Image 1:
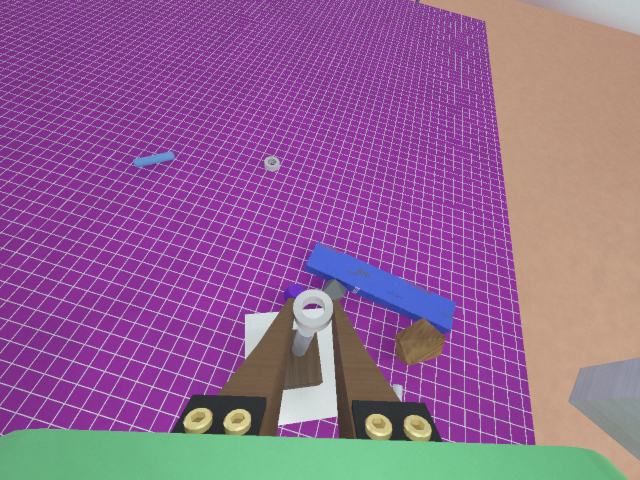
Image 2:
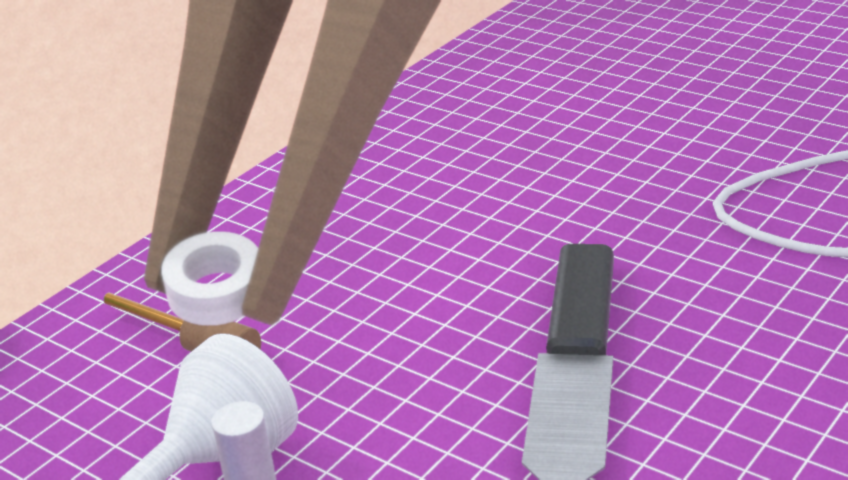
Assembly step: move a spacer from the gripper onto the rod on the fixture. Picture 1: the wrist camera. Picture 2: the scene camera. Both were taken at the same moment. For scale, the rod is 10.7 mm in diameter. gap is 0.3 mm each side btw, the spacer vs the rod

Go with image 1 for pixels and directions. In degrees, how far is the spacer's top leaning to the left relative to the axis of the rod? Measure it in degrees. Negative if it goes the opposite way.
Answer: 8

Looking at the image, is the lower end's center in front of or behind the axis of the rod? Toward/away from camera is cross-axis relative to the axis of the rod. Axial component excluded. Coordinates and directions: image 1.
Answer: In front

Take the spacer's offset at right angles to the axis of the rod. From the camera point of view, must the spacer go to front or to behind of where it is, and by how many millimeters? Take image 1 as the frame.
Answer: To behind, 1.6 mm

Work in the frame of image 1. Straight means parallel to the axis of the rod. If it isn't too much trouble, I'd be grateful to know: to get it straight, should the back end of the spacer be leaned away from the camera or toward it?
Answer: Toward

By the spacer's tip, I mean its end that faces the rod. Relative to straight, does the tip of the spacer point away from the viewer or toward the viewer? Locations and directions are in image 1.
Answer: toward
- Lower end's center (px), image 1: [312, 313]
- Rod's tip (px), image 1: [307, 327]
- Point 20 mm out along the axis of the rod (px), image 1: [310, 317]
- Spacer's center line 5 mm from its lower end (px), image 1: [313, 309]
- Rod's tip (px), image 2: [237, 418]
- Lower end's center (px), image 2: [216, 292]
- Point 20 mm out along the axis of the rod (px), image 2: [221, 341]
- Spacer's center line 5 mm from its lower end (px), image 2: [213, 273]
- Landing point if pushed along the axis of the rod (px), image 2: [241, 413]
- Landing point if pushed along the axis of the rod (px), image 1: [306, 330]
